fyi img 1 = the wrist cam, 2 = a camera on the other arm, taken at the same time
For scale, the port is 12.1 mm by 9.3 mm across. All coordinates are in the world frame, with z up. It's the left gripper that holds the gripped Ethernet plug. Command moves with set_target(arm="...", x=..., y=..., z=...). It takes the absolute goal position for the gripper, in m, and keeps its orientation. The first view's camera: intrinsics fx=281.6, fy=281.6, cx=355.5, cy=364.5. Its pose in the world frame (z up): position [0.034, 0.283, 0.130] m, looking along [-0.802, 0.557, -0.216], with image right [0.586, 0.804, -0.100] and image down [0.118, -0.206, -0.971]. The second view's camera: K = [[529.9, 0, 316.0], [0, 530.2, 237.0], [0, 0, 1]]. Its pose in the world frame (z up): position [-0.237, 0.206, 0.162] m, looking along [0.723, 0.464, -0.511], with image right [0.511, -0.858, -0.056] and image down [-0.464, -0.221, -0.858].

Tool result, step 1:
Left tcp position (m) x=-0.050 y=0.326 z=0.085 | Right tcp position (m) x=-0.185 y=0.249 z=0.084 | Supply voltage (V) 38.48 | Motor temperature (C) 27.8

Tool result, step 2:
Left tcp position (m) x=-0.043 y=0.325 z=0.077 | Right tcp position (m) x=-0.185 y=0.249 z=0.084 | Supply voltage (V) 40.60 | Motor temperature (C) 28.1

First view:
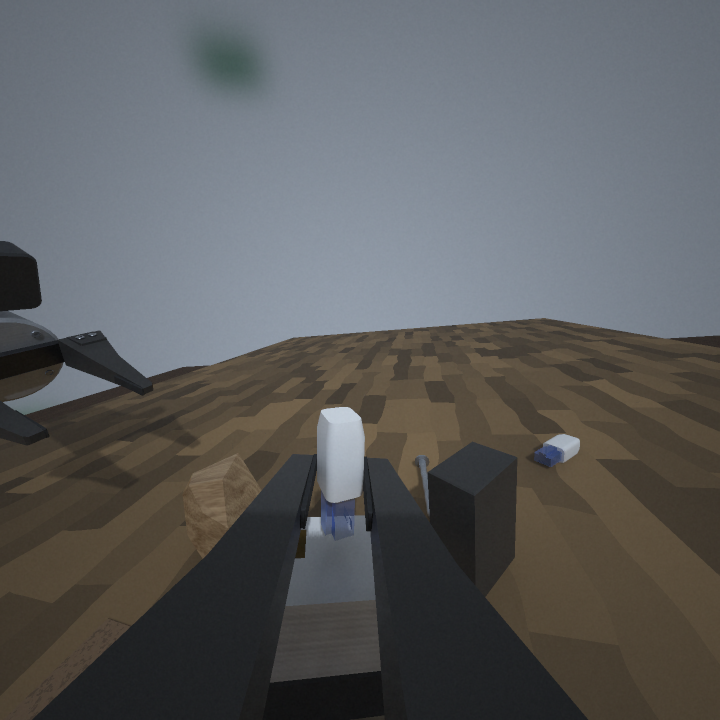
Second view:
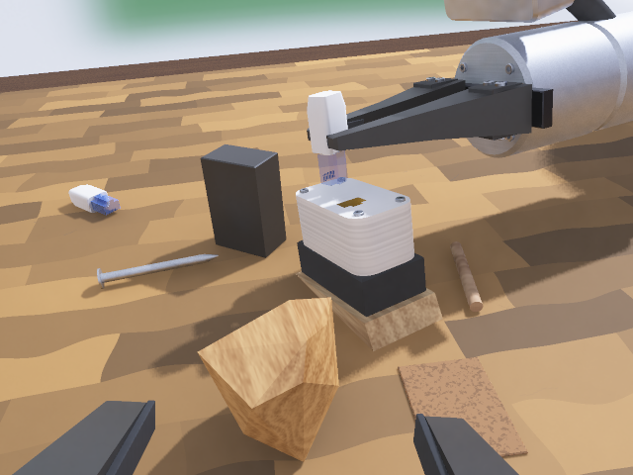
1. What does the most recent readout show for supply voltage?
40.60 V
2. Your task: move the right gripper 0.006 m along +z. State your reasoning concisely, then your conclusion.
Now at x=-0.185 y=0.249 z=0.084
Move by x=0.000 y=0.000 z=0.006
x: -0.185 + 0.000 = -0.185
y: 0.249 + 0.000 = 0.249
z: 0.084 + 0.006 = 0.090
Answer: set_target(arm="right", x=-0.185, y=0.249, z=0.090)
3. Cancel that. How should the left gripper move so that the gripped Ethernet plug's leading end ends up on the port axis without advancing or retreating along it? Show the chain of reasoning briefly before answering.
Now at x=-0.043 y=0.325 z=0.077
Move by x=-0.008 y=-0.012 z=0.002
x: -0.043 - 0.008 = -0.051
y: 0.325 - 0.012 = 0.313
z: 0.077 + 0.002 = 0.079
Answer: set_target(arm="left", x=-0.051, y=0.313, z=0.079)
